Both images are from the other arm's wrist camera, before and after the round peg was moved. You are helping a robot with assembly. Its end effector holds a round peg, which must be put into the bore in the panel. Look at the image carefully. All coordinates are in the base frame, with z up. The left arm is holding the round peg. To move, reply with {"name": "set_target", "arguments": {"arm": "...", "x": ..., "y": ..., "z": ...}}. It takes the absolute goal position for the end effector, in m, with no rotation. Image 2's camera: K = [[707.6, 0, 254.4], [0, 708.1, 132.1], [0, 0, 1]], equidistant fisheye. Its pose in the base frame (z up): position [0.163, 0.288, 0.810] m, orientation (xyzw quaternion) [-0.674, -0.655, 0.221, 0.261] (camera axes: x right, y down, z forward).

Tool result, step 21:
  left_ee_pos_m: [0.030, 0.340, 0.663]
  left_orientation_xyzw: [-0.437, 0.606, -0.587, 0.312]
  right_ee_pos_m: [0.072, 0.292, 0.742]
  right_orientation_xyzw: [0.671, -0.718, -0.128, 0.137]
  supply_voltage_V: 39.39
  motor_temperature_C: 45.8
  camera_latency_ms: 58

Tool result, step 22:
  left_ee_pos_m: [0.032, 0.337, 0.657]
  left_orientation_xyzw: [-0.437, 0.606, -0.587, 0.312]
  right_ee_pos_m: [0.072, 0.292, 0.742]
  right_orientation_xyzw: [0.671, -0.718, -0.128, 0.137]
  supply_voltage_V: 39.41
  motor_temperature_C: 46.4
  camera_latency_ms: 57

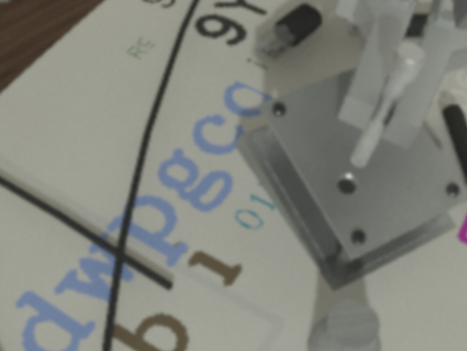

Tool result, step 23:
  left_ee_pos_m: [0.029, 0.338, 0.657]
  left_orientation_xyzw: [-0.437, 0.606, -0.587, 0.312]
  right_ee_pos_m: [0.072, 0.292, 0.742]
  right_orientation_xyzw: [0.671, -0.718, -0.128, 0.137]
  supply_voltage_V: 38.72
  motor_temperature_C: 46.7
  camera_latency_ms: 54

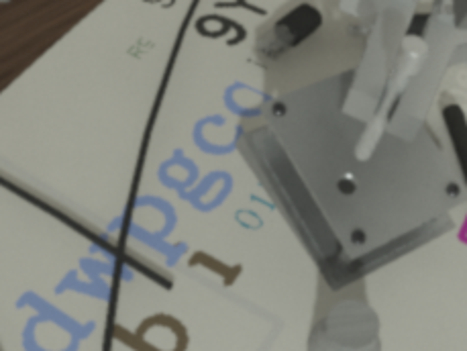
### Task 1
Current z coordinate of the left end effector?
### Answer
0.657
